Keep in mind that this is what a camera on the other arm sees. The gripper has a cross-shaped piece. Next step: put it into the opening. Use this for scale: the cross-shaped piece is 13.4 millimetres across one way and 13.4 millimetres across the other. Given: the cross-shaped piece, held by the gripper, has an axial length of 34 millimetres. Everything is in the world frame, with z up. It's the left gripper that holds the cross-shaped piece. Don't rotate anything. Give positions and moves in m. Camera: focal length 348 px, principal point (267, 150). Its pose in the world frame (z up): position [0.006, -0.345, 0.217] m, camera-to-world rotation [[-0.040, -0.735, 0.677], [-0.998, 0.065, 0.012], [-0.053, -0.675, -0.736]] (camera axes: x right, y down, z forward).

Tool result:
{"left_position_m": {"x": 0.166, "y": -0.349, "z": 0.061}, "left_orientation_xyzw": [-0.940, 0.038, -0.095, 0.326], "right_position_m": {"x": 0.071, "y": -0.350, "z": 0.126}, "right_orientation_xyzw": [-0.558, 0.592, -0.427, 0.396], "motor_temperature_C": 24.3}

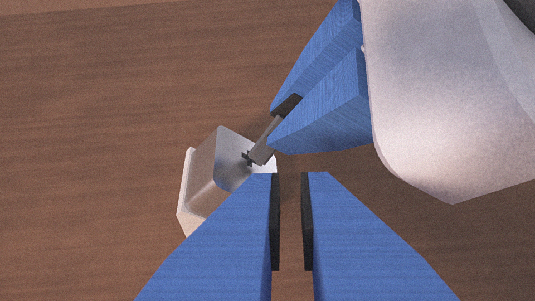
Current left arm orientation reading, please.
[-0.940, 0.038, -0.095, 0.326]

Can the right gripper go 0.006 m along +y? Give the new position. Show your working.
Now at {"x": 0.071, "y": -0.350, "z": 0.126}
Move by {"x": 0.000, "y": 0.006, "z": 0.000}
x: 0.071 + 0.000 = 0.071
y: -0.350 + 0.006 = -0.344
z: 0.126 + 0.000 = 0.126
Answer: {"x": 0.071, "y": -0.344, "z": 0.126}

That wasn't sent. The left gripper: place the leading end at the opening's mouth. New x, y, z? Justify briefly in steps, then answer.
Now at {"x": 0.166, "y": -0.349, "z": 0.061}
Move by {"x": 0.005, "y": 0.004, "z": -0.003}
x: 0.166 + 0.005 = 0.171
y: -0.349 + 0.004 = -0.345
z: 0.061 - 0.003 = 0.058
Answer: {"x": 0.171, "y": -0.345, "z": 0.058}
